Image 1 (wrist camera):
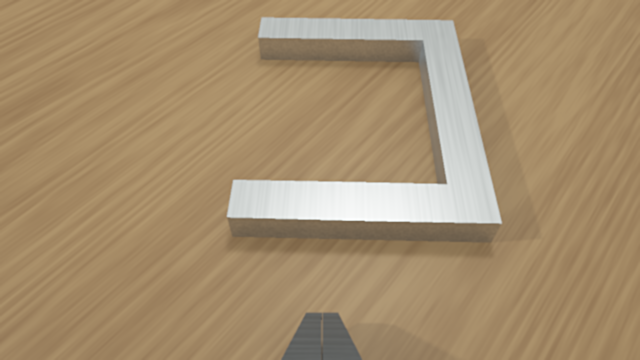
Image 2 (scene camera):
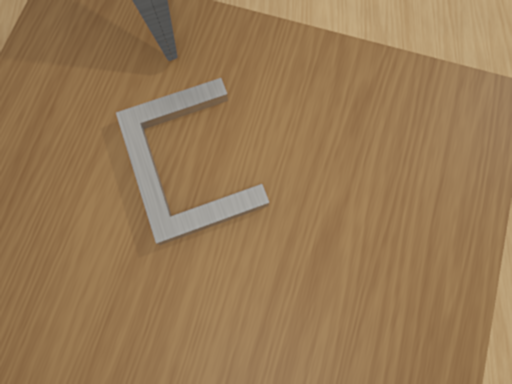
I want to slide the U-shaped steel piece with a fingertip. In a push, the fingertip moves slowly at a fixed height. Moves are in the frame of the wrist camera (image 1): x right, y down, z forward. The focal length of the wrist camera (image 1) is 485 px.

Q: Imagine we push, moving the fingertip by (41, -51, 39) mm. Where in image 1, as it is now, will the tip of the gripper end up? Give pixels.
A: (433, 155)

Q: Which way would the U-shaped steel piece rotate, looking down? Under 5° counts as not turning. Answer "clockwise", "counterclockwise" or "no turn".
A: counterclockwise
